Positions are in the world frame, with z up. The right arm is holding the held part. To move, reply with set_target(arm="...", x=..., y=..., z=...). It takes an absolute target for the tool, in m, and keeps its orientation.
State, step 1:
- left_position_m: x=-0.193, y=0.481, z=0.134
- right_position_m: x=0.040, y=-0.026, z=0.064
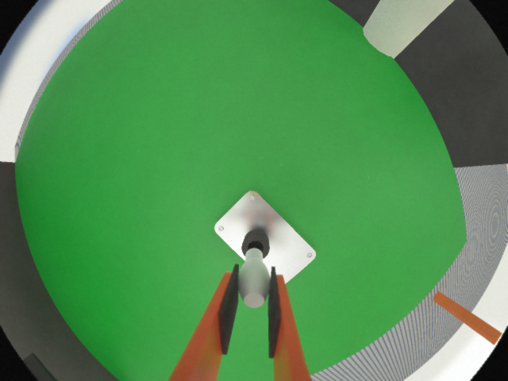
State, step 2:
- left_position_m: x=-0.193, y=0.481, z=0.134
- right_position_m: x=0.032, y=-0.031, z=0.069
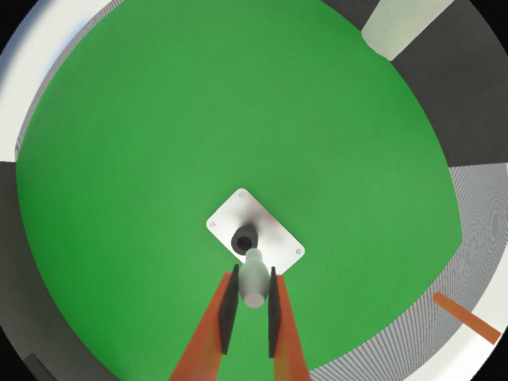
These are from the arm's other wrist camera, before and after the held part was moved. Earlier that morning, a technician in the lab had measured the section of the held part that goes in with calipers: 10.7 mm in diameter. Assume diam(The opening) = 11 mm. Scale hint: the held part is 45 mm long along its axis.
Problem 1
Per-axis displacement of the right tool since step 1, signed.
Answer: x=-0.008, y=-0.005, z=0.005
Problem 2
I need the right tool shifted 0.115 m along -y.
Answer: set_target(arm="right", x=0.032, y=-0.146, z=0.069)
